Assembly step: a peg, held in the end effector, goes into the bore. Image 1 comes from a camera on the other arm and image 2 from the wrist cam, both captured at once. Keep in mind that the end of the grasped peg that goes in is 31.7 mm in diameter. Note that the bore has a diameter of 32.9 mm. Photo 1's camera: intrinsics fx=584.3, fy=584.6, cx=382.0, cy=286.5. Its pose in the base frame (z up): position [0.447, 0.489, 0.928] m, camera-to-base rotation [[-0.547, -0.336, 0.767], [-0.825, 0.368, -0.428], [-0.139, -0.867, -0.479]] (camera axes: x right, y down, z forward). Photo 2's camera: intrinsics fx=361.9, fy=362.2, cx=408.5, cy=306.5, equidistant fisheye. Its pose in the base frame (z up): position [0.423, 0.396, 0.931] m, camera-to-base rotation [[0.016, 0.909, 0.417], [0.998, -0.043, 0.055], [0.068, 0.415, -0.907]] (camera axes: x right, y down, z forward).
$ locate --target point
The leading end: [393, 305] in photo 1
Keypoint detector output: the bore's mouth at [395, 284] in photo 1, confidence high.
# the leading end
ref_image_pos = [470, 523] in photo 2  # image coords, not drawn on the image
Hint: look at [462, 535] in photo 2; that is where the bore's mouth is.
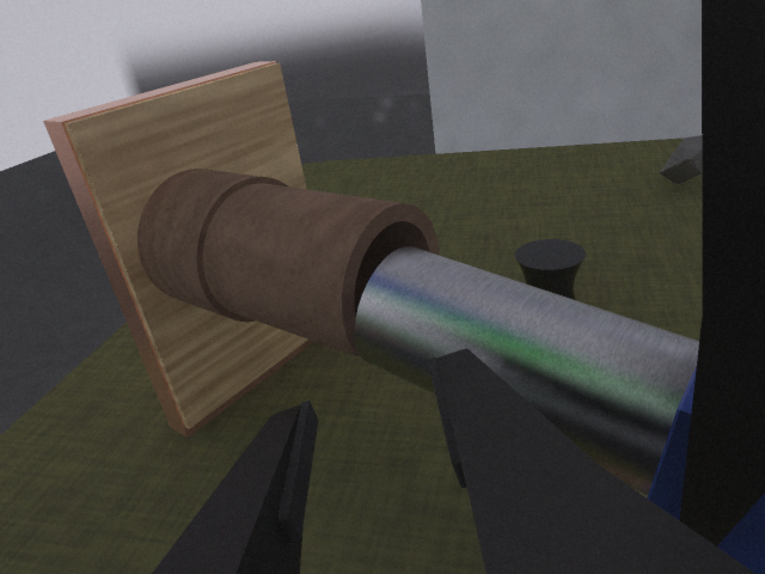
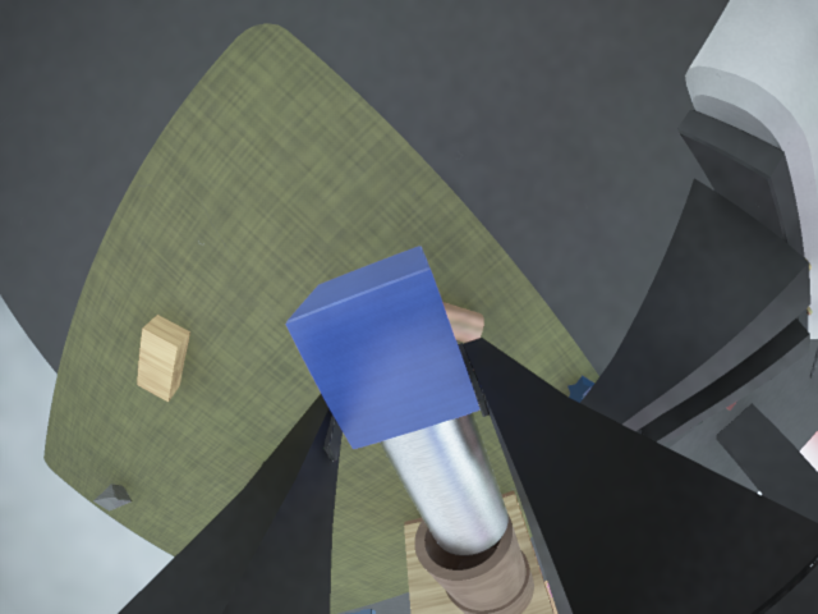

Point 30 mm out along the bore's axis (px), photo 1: [499, 309]
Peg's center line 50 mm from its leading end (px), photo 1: [585, 382]
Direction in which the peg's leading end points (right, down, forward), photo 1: [-0.80, -0.31, 0.51]
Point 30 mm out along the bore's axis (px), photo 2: [442, 500]
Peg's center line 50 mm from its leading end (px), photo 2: [432, 440]
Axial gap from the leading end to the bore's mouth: 2.2 mm
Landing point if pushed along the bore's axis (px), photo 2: [471, 525]
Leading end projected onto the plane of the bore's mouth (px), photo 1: [386, 304]
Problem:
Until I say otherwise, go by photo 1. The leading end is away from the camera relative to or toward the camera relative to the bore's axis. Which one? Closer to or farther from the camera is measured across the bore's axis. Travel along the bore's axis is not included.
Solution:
Toward
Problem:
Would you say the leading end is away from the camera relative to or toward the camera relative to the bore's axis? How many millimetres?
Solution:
Toward, 1.6 mm
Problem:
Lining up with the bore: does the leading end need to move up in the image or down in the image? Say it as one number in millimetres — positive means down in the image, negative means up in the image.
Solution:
-5.5
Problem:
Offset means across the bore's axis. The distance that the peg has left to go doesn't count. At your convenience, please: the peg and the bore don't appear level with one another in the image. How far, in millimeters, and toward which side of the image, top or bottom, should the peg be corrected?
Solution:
Toward the top, 5.5 mm
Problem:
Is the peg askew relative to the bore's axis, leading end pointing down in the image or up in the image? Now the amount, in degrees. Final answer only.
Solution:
Up, 6 degrees
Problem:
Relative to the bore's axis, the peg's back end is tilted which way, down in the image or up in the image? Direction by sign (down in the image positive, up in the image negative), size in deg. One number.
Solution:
6
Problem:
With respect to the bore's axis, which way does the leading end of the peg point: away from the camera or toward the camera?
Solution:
Toward
